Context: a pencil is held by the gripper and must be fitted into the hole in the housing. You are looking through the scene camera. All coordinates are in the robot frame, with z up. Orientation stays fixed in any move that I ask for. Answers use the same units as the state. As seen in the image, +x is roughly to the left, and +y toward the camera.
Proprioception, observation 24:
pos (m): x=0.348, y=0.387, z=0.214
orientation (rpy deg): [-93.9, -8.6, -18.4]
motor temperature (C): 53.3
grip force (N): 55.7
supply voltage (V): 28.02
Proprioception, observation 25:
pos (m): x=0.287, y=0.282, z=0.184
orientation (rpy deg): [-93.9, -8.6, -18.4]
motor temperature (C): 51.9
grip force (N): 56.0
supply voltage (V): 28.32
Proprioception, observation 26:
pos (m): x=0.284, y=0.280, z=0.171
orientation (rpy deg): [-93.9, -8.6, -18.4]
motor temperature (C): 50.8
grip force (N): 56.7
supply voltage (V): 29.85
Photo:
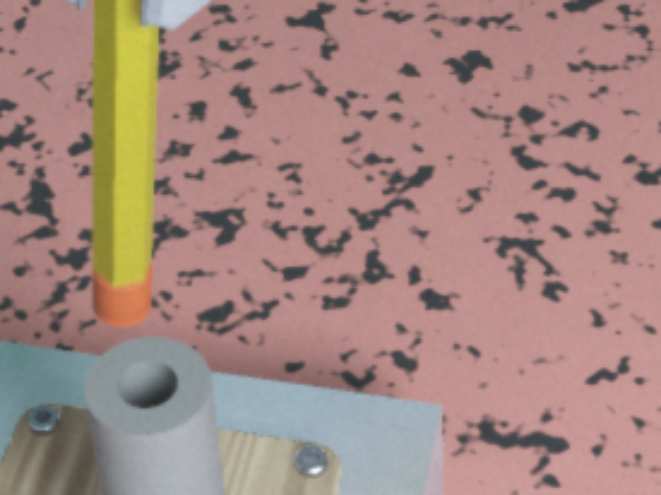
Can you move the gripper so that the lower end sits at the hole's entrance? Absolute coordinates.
x=0.283, y=0.274, z=0.148

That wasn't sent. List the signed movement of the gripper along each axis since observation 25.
x=-0.003, y=-0.002, z=-0.013
